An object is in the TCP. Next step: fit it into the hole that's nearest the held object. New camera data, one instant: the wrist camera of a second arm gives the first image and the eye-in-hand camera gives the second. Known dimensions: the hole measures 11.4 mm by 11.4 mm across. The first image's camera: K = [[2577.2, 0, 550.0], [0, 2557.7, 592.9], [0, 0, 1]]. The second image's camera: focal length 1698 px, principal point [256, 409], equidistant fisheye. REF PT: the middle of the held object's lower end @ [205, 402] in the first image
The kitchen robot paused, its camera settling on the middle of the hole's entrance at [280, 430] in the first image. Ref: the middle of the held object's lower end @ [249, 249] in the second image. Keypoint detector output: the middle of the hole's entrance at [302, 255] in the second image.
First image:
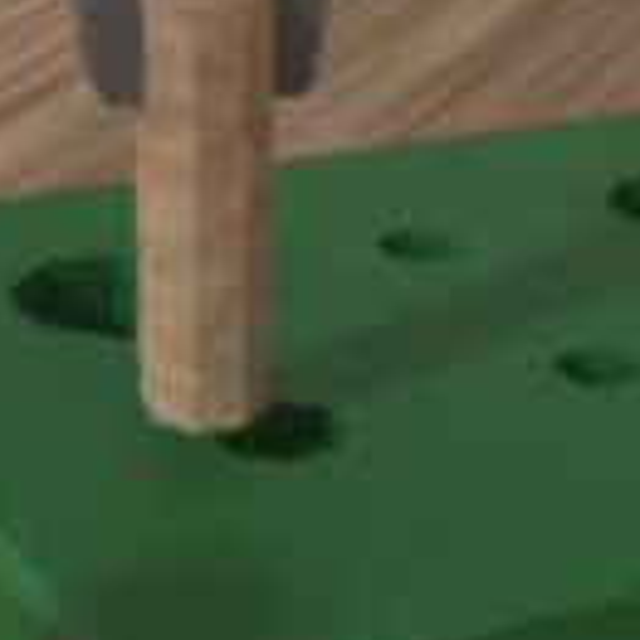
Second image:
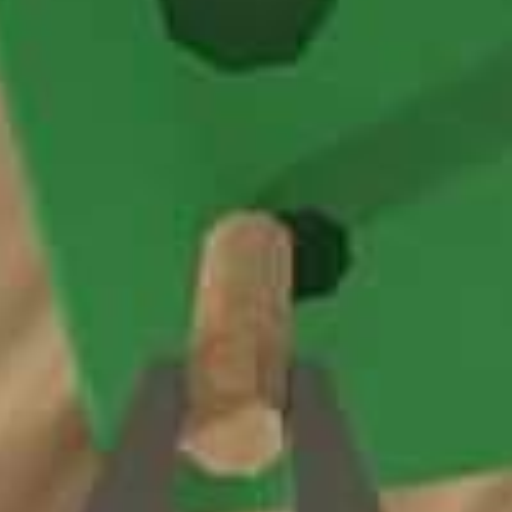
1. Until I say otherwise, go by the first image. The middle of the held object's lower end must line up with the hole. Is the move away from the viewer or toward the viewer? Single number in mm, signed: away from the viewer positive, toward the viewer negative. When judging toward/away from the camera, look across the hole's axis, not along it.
0.0

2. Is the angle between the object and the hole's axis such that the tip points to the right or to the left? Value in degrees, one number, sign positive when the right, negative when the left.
0

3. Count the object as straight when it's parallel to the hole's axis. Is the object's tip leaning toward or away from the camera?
It's leaning away from the camera.
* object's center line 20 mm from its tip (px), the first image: [204, 190]
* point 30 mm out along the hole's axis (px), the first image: [288, 92]
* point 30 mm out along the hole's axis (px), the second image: [309, 364]
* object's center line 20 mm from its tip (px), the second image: [241, 337]
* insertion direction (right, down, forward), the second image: [0.00, -0.45, 0.89]
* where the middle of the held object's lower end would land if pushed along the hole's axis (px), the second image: [249, 241]
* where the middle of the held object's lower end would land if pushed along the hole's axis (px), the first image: [204, 428]

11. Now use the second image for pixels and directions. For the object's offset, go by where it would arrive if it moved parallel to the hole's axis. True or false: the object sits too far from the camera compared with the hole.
False

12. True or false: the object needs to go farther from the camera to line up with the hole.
True

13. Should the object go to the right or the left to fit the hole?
It should go to the right.

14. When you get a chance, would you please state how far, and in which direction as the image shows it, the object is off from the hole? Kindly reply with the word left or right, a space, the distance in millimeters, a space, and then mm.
left 6.1 mm
